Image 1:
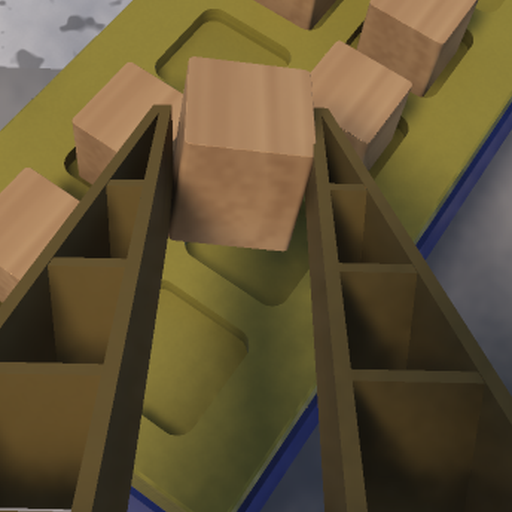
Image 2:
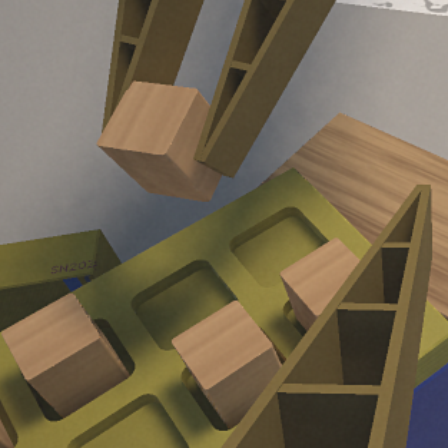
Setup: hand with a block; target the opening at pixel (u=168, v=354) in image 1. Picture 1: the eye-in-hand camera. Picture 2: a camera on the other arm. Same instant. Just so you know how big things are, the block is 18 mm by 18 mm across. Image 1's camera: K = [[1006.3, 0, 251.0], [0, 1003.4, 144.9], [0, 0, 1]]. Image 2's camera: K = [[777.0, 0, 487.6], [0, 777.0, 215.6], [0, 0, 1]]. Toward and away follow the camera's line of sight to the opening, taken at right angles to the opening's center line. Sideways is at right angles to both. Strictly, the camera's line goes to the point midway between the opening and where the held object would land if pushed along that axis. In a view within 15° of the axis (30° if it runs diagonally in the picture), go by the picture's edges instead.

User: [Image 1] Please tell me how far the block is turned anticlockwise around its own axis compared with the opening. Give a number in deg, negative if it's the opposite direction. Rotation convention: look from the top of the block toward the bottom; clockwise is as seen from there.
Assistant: 33
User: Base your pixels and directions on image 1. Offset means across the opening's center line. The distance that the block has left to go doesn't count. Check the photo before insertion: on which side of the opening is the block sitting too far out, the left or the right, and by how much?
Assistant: The right, 7.9 mm
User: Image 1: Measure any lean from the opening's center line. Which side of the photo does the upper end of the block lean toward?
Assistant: The right.
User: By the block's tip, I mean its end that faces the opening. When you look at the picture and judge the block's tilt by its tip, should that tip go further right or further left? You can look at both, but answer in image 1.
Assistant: The tip should go further right.
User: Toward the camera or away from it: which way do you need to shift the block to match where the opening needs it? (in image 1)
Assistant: Toward
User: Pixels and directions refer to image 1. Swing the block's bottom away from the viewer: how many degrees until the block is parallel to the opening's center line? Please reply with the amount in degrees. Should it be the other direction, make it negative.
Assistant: 14
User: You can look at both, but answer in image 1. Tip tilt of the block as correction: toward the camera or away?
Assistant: As correction, the tip should be tilted 14° away from the camera.
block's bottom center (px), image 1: (229, 200)
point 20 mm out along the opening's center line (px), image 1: (169, 312)
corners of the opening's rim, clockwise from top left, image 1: (155, 272), (256, 340), (181, 443), (77, 367)
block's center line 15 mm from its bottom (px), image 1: (244, 132)
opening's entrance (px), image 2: (279, 245)
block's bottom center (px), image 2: (192, 165)
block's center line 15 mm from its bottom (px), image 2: (160, 130)
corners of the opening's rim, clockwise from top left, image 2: (224, 243), (292, 202), (335, 247), (265, 291)
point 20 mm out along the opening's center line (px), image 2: (263, 199)
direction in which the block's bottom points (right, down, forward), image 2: [0.16, 0.48, 0.86]
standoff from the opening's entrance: 41.1 mm
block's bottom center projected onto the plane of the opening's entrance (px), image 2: (237, 267)
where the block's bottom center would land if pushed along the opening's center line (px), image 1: (215, 303)
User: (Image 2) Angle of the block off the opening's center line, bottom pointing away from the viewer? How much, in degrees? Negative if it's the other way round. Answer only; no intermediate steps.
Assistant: 7
